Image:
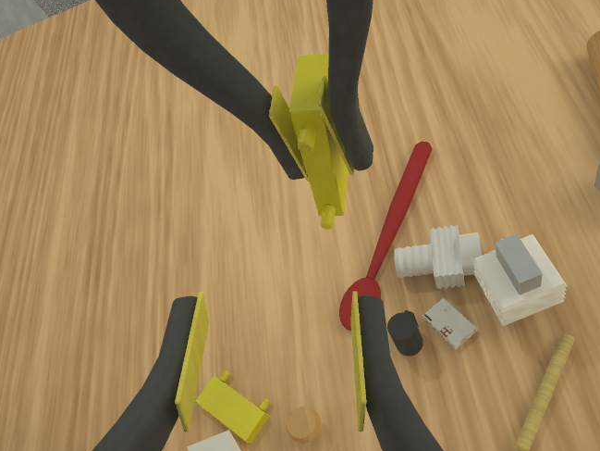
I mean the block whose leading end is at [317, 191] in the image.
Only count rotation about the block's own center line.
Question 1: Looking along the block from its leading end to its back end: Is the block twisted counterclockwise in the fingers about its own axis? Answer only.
no
